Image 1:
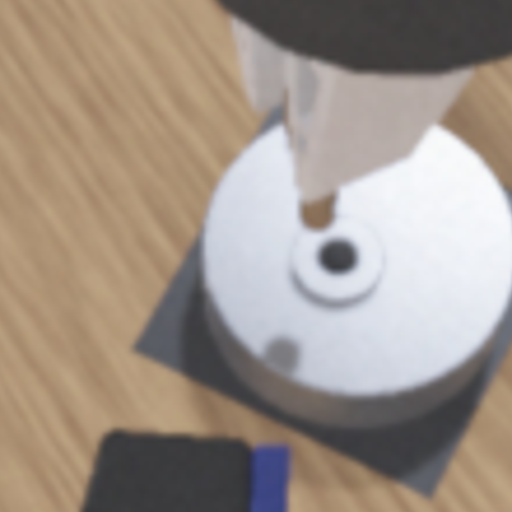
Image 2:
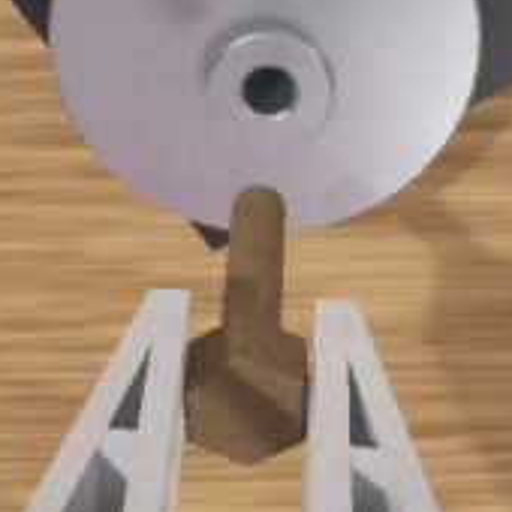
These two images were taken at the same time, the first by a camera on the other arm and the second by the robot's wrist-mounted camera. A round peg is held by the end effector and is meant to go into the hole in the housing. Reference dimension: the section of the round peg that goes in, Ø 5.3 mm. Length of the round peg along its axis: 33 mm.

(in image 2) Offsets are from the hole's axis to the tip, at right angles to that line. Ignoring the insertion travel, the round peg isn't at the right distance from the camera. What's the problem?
It's too far from the camera.
